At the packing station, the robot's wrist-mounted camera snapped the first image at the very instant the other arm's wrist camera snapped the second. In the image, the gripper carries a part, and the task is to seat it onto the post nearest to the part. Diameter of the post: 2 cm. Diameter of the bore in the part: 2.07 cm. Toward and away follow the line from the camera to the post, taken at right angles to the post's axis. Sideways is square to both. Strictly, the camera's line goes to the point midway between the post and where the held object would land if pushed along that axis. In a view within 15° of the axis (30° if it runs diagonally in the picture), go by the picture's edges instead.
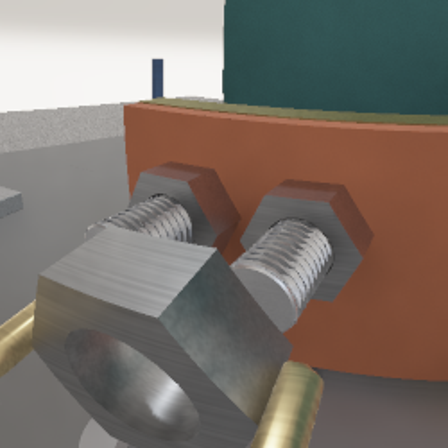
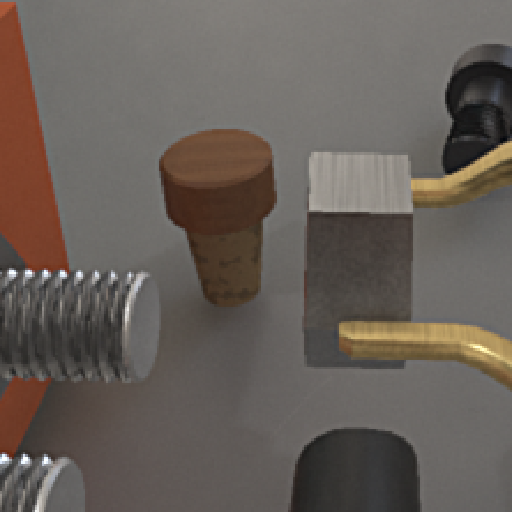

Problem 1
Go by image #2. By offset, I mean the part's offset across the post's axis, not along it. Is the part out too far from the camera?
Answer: No
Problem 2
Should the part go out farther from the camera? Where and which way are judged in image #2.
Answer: Yes
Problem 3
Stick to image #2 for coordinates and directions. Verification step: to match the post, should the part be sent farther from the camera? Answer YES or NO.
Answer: YES
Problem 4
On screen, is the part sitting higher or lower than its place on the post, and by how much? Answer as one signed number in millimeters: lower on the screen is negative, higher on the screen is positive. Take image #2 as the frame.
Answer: +12 mm
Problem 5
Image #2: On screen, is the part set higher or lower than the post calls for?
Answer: higher
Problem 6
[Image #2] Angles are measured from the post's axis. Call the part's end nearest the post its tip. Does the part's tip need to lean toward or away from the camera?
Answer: It needs to lean away from the camera.
